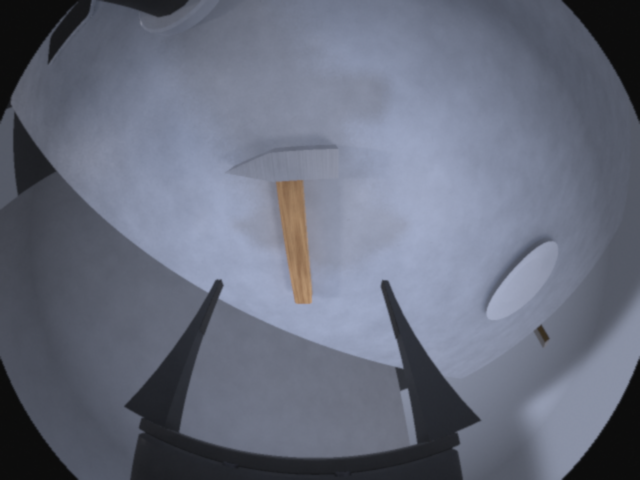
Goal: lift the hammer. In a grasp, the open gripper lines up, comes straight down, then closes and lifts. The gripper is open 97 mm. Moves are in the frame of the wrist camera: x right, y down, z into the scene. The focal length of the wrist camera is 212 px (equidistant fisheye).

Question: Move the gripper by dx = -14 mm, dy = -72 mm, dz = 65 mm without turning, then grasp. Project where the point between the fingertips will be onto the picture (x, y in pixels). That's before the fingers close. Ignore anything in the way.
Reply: (290, 189)

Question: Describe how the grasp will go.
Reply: It's held firmly, and lifts cleanly.
